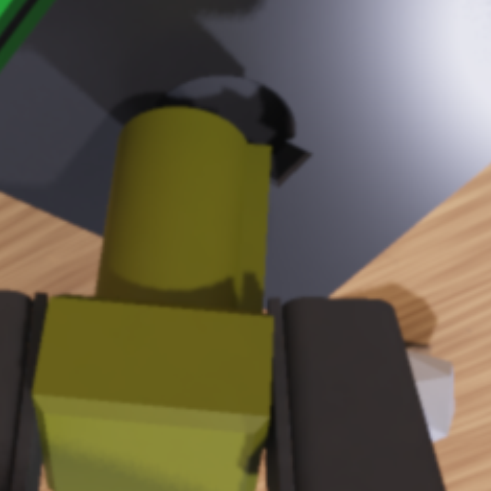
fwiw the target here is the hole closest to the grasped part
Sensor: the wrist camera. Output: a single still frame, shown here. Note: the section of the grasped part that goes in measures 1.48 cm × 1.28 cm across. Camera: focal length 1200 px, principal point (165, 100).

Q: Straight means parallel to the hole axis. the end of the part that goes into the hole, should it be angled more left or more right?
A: left
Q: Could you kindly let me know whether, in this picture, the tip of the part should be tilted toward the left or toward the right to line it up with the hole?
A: The tip should be tilted toward the left.
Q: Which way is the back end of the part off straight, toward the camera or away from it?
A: Away from the camera, by 8°.
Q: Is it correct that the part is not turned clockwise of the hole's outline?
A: Yes
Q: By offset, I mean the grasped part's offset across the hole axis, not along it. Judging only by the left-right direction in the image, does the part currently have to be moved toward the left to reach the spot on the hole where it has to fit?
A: No
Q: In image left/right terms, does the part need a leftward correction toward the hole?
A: No
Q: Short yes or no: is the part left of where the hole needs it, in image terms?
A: Yes
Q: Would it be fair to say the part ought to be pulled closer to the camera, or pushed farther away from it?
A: pushed
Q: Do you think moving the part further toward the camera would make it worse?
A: Yes
